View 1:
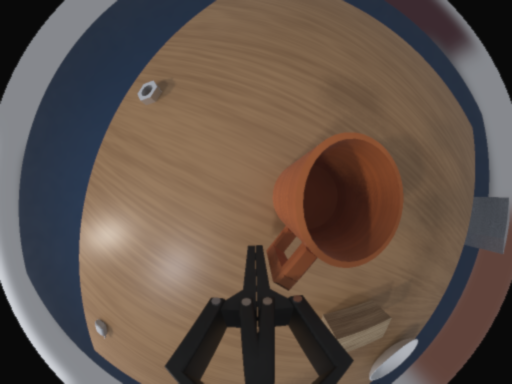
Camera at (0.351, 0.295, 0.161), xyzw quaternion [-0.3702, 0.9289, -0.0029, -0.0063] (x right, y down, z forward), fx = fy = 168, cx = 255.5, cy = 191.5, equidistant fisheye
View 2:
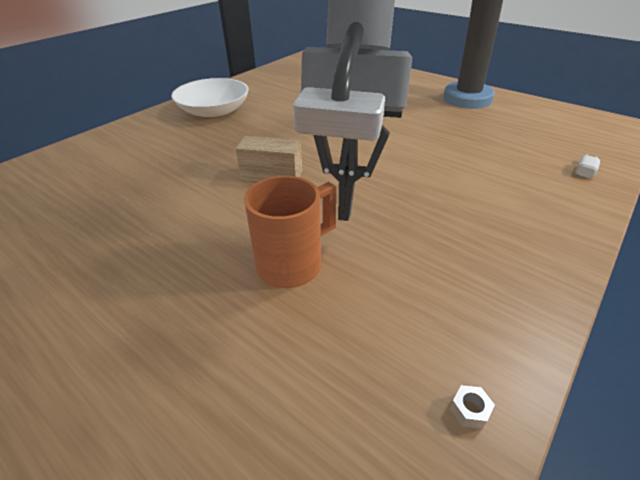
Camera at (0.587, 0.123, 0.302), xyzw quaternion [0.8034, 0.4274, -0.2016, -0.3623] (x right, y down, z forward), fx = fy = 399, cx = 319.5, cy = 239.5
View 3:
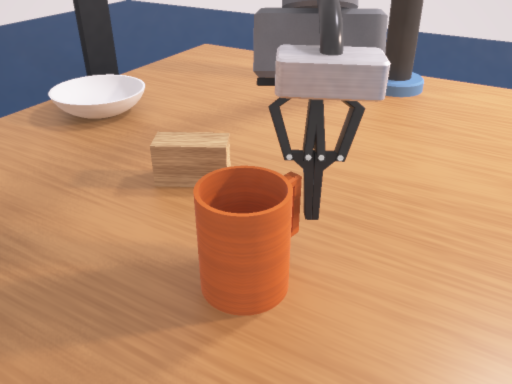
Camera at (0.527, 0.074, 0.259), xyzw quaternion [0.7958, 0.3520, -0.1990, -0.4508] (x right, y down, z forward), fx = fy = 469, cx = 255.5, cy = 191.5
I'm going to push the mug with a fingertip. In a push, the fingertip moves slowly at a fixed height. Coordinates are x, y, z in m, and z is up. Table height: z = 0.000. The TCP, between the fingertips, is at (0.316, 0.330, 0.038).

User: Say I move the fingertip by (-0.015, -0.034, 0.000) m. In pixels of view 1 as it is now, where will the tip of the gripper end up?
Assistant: (300, 238)

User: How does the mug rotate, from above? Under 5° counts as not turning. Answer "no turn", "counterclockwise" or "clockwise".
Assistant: counterclockwise
